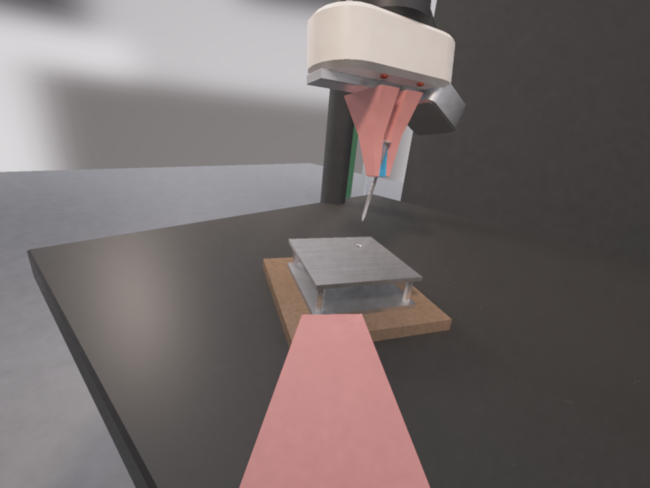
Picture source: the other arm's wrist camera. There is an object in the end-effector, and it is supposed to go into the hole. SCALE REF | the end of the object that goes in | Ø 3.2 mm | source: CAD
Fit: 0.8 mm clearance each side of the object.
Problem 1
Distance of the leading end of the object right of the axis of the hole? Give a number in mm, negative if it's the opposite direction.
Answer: 0.8

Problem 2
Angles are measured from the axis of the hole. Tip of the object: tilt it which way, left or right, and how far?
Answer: 9° to the right

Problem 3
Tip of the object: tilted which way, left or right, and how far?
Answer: 9° to the left

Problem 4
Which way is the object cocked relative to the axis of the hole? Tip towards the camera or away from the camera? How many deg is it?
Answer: Away, 3 degrees

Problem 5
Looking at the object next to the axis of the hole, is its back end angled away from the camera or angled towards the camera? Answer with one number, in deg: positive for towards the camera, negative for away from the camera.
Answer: 3
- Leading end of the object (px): (362, 221)
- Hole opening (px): (357, 245)
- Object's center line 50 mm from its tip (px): (380, 161)
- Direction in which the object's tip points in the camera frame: [-0.23, 0.87, 0.43]
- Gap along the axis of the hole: 22.0 mm
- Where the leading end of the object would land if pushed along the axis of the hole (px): (358, 245)
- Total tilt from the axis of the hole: 9 degrees
